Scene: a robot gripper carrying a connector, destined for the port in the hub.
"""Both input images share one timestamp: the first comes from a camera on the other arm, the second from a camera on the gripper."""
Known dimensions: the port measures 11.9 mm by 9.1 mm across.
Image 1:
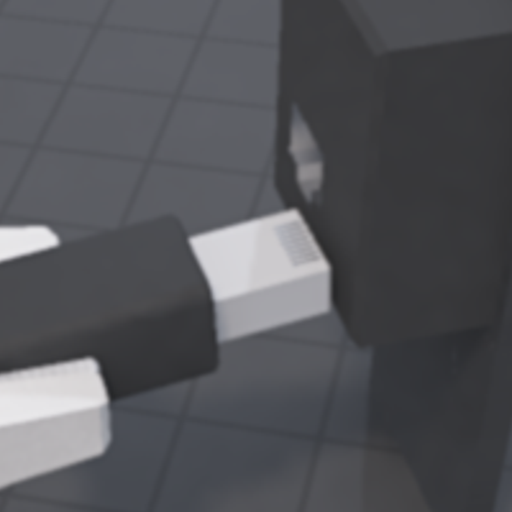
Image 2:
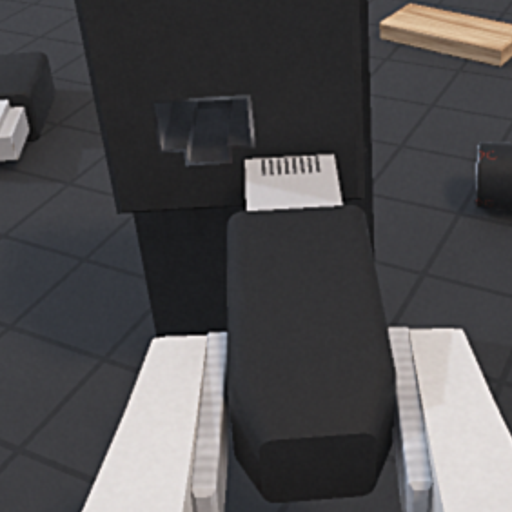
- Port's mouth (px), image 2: (203,124)
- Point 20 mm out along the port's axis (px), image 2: (189,211)

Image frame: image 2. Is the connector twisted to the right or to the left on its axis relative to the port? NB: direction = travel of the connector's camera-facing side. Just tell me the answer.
Right

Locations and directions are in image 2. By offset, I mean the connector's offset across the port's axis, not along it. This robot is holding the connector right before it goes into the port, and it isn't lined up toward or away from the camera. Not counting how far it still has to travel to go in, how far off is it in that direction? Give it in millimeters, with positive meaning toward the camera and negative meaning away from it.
-6 mm

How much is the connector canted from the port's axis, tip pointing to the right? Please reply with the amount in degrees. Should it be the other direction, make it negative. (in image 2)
-4

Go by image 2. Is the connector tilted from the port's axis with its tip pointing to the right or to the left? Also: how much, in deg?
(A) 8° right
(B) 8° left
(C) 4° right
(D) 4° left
D
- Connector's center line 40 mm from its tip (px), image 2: (314,422)
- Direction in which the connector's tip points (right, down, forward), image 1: [0.95, -0.29, 0.11]
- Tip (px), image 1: (314,259)

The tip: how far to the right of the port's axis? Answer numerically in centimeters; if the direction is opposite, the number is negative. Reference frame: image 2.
1.2

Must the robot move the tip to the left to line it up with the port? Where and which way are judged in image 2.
Yes
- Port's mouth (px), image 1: (306,153)
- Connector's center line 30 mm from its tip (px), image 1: (79,325)
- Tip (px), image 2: (290,176)

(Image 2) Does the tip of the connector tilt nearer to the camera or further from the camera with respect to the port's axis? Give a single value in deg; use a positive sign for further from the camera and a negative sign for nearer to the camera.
-4
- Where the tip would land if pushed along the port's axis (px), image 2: (290,168)
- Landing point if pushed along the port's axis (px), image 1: (329,257)
